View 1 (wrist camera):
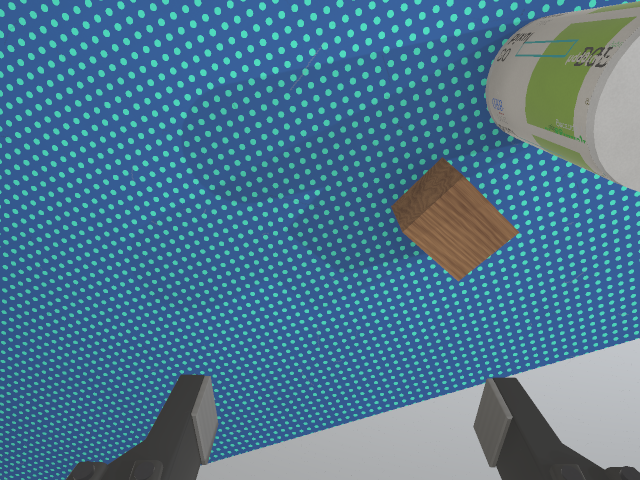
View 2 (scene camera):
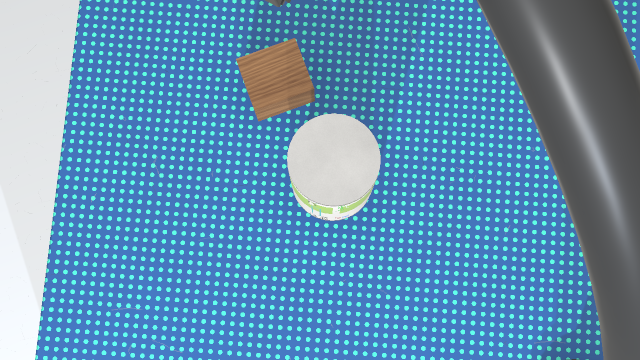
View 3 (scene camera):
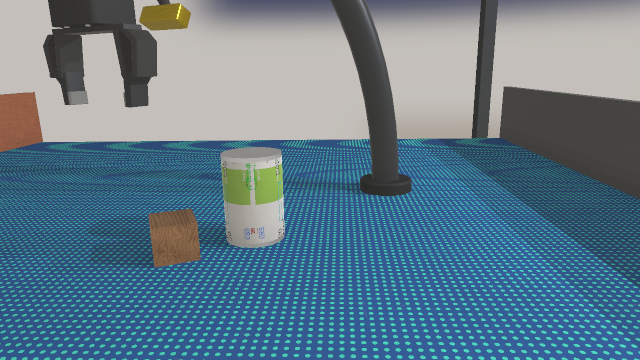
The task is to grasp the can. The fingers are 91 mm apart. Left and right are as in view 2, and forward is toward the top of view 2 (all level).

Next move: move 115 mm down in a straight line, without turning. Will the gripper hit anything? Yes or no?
No
